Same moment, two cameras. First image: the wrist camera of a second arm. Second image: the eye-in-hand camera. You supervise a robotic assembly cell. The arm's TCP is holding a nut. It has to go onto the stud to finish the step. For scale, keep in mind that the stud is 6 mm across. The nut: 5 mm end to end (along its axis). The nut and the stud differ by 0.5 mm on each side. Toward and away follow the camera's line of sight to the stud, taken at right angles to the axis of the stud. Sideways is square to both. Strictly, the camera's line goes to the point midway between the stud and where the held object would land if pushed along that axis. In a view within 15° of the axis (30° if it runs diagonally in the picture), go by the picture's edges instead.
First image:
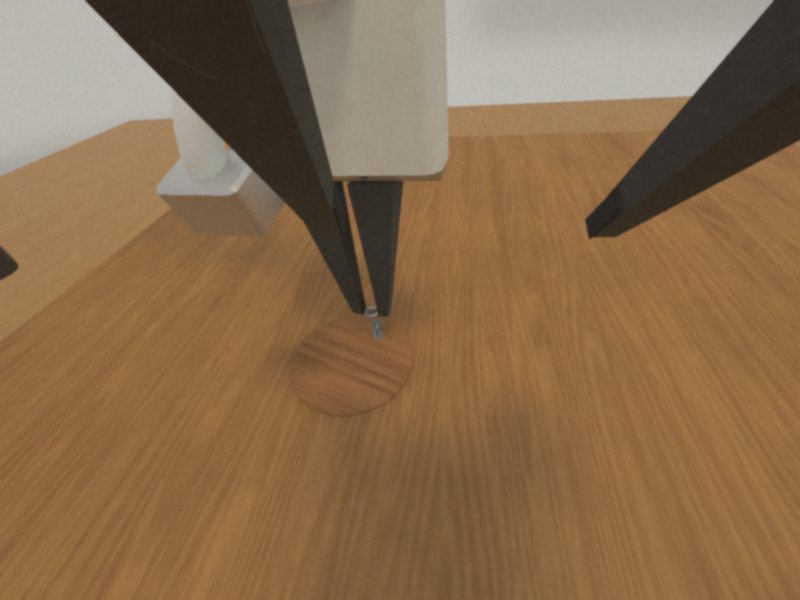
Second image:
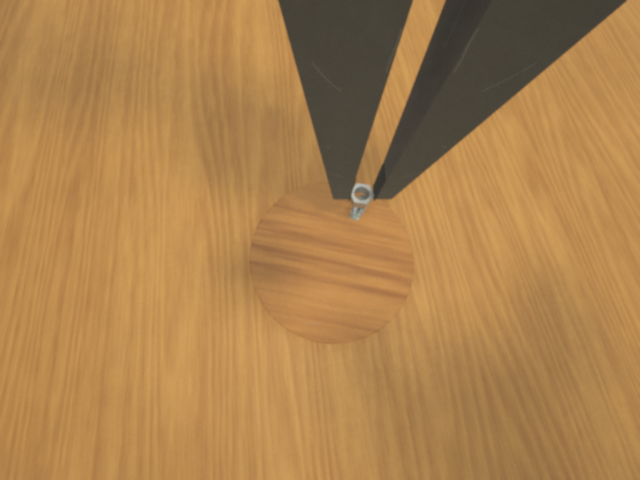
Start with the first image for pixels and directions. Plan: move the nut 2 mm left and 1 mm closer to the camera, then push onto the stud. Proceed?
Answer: No. That move goes the wrong way. Tilt the nut's rear end 3° closer to the camera, pivoting on its leading end. Shift the nut 2 mm right and 1 mm closer to the camera. Then push it straight on.
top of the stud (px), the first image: (375, 318)
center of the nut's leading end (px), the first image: (372, 317)
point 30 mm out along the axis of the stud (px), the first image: (369, 285)
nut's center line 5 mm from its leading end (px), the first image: (371, 311)
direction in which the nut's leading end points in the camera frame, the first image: [0.11, 0.77, 0.63]
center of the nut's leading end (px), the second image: (359, 199)
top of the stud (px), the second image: (363, 200)
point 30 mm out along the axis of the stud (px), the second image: (383, 162)
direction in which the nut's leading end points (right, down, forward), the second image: [0.00, 0.31, 0.95]
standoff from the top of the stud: 1 mm
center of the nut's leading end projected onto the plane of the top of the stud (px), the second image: (359, 200)
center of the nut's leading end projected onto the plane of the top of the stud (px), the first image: (373, 318)
